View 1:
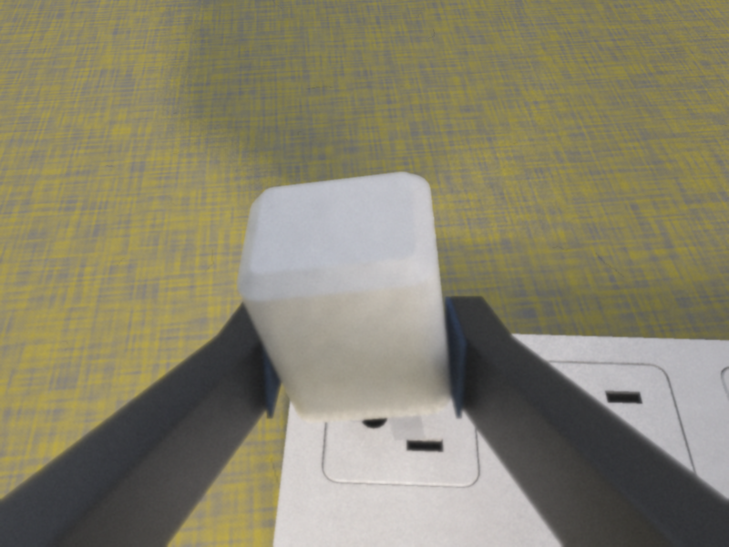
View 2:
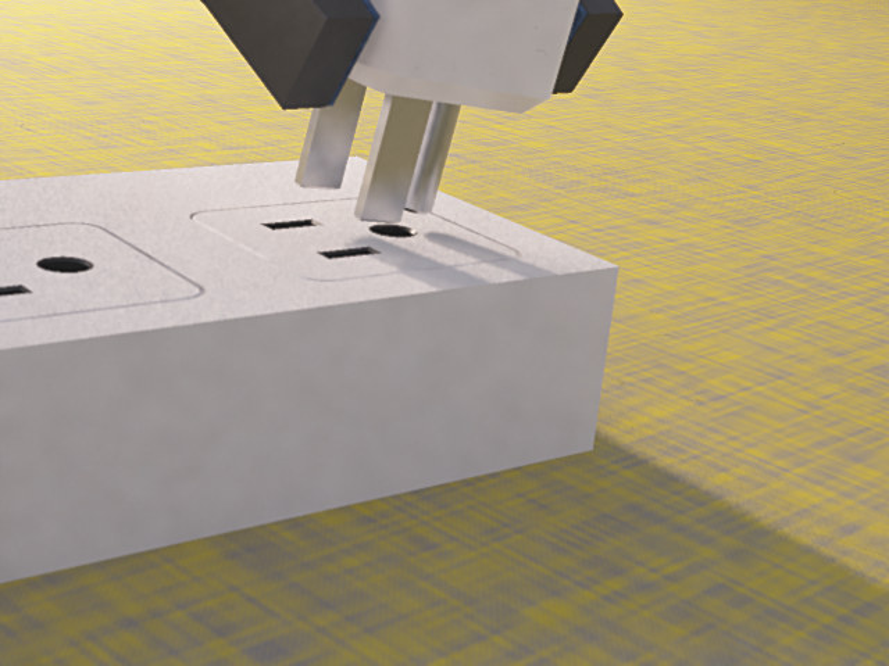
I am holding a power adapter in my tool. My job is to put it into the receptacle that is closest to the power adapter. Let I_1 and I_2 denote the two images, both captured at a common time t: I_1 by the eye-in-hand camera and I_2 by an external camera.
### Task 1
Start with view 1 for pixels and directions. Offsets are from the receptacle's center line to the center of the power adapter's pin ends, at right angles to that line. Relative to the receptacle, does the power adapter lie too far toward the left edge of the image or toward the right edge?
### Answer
It lies too far toward the left edge.
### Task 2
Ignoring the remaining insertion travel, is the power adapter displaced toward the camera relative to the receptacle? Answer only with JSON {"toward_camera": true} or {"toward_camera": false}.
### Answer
{"toward_camera": true}
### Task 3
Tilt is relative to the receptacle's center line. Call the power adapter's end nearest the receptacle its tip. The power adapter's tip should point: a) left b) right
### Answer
a
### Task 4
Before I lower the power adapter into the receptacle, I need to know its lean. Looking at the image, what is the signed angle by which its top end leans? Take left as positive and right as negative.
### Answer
9°
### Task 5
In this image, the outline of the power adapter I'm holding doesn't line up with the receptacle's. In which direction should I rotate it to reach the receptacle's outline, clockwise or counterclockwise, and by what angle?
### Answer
Clockwise, 2°.
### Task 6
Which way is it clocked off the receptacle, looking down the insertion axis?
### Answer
Counterclockwise
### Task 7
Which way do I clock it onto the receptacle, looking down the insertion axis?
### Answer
Clockwise
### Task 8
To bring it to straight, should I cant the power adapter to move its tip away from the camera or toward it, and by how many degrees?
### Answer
Tip away from the camera, 3°
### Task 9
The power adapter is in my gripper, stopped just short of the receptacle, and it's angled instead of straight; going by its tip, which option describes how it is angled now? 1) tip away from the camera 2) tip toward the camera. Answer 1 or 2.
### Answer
2
